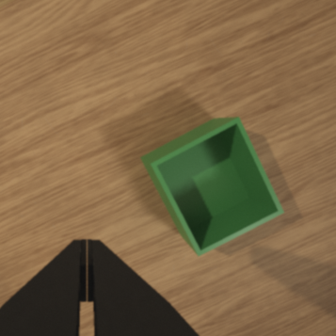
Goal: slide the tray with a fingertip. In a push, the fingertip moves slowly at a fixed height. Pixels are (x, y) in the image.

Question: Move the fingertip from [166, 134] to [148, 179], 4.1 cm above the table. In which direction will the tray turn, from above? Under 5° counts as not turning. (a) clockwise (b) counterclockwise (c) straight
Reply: b
